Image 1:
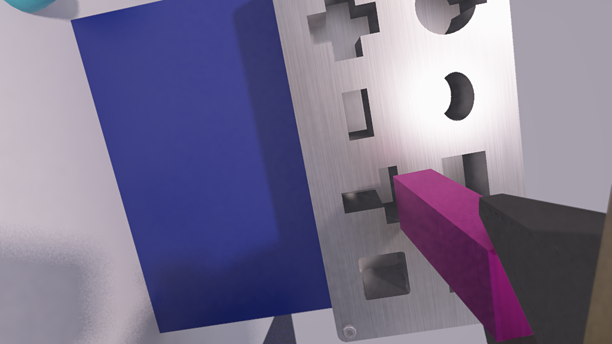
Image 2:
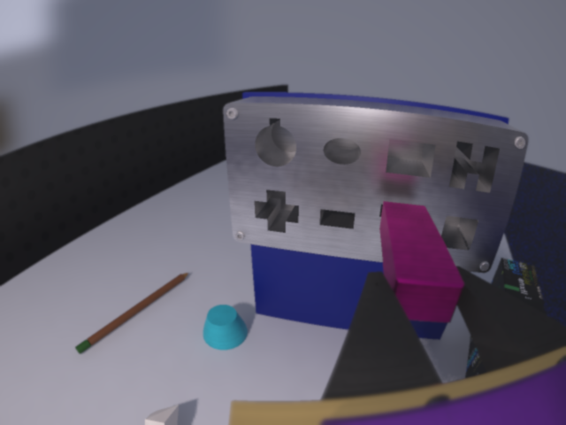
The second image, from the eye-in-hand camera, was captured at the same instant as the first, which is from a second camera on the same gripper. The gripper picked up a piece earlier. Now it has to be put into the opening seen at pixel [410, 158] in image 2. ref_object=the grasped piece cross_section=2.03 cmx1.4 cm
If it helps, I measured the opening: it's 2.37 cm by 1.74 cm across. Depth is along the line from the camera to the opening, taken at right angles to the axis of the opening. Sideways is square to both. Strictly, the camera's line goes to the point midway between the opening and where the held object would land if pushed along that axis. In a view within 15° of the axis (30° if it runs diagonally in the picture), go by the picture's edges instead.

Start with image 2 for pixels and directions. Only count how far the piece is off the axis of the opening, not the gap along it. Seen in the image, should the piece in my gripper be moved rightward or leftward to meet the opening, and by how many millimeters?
Rightward, 12 mm

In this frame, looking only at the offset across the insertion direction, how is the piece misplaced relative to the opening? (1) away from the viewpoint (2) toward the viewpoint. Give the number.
1

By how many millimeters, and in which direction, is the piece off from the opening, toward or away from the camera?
21 mm away from the camera

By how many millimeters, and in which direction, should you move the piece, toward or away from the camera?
21 mm toward the camera

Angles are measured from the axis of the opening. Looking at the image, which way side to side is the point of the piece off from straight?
Left

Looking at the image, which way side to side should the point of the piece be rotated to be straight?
Right

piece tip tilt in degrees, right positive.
-3

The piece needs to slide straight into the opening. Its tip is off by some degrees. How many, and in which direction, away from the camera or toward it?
5 degrees, away from the camera.

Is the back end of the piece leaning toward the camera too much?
Yes
